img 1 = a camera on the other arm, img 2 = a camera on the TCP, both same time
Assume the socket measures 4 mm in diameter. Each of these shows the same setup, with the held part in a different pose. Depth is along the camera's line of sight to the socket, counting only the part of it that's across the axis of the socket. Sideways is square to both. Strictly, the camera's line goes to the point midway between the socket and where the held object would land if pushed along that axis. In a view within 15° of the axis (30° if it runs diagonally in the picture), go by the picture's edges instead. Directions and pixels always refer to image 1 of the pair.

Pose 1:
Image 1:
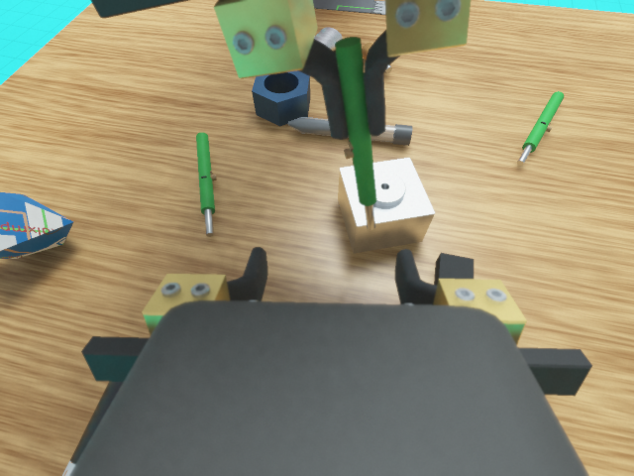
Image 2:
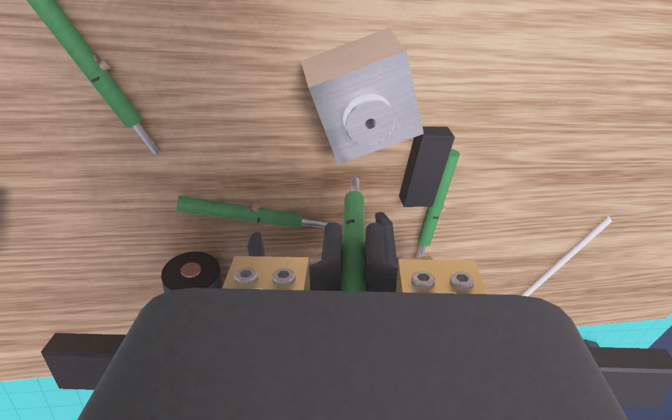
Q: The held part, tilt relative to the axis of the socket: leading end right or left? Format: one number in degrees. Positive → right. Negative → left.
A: 13
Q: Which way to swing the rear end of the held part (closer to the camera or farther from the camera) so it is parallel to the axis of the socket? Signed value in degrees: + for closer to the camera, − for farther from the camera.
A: 7
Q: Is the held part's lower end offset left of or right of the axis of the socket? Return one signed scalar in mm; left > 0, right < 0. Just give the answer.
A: 2.0
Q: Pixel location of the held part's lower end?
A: (371, 226)
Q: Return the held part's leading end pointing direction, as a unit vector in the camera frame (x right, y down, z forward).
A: [0.20, 0.67, 0.72]
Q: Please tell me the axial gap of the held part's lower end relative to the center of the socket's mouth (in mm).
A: 1.4

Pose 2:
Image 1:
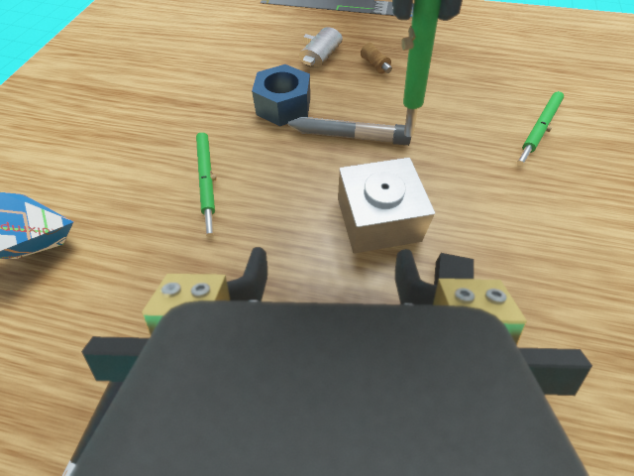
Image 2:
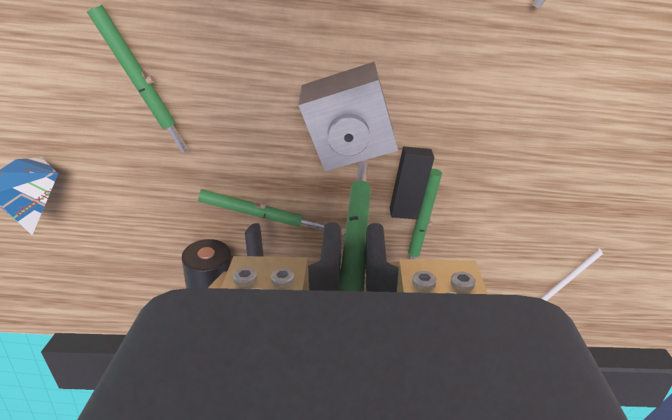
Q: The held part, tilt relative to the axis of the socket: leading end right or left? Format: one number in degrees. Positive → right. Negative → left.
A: 5
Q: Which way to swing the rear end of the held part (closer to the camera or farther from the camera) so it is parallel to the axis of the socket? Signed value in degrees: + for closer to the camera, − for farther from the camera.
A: -5
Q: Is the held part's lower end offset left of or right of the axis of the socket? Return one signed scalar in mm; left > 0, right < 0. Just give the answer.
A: -4.1
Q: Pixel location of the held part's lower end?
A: (409, 133)
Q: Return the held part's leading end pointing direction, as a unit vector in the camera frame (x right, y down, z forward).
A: [0.12, 0.48, 0.87]
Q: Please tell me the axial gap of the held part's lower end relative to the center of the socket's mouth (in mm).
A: 27.0

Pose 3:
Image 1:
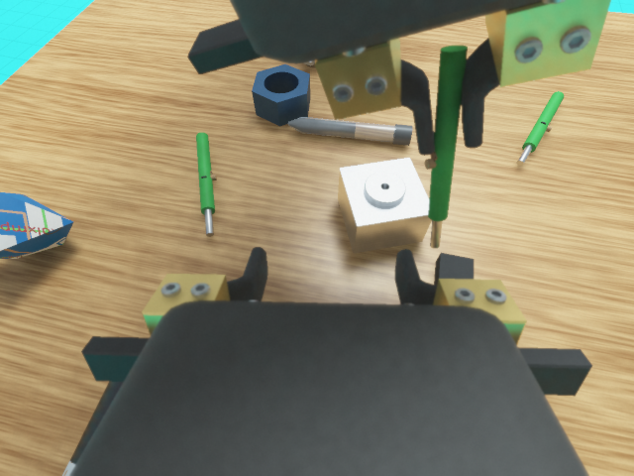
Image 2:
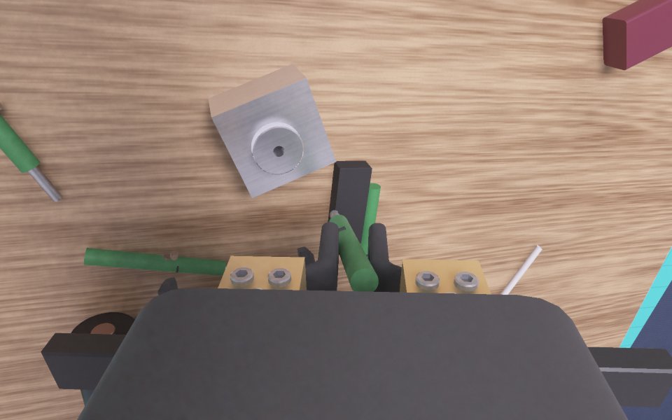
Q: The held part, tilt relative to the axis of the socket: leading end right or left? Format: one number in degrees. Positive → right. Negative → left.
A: 14
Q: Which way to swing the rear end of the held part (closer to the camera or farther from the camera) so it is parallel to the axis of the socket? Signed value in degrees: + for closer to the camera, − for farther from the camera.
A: 14
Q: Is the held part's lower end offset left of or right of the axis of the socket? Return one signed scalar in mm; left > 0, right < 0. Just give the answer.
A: -26.2
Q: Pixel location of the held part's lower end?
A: (434, 245)
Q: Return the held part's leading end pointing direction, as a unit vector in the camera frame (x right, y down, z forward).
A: [0.13, 0.77, 0.63]
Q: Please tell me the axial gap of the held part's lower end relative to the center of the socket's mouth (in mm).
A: 0.7
